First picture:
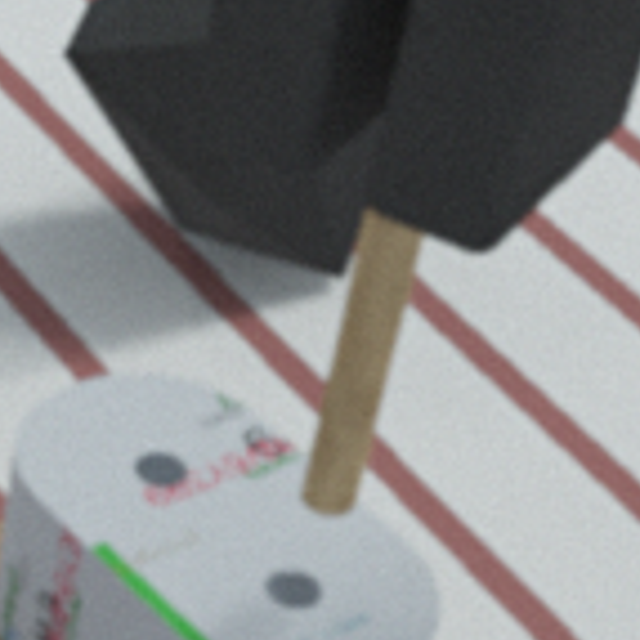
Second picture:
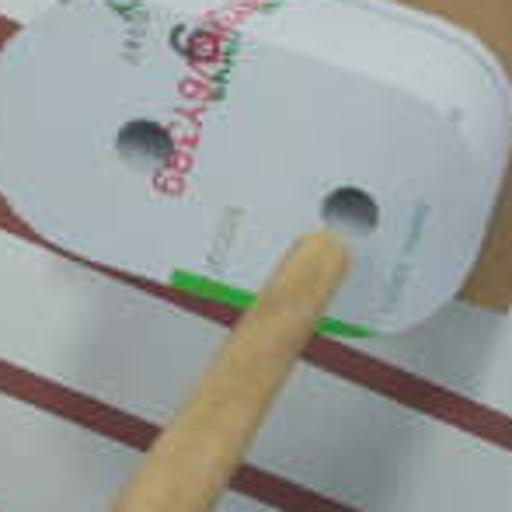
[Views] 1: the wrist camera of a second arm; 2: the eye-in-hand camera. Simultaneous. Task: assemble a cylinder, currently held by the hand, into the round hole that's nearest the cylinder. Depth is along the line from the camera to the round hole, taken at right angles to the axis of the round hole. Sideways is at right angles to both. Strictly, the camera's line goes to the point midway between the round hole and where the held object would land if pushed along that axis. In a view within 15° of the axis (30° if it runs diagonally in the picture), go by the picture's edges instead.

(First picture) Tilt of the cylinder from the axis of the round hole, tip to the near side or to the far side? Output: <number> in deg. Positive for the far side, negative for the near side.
0.0
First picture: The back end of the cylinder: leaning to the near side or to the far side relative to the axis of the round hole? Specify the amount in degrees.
0.0 deg
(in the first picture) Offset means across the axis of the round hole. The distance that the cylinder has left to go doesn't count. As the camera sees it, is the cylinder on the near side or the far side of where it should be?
the far side
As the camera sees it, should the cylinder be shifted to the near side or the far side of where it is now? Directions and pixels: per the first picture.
the near side
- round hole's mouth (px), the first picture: [293, 589]
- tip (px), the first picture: [327, 500]
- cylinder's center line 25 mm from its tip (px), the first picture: [388, 254]
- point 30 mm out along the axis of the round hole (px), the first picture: [361, 307]
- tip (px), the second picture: [321, 256]
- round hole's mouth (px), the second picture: [349, 213]
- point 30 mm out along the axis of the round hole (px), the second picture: [201, 450]
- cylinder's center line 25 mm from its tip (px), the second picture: [174, 490]
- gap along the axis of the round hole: 0.0096 m
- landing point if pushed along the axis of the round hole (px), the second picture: [355, 200]
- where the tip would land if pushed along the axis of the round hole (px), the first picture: [307, 585]
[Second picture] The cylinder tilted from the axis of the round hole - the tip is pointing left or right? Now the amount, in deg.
0.0 deg
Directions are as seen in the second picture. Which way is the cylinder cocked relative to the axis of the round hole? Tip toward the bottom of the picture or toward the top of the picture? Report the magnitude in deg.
0.0 deg
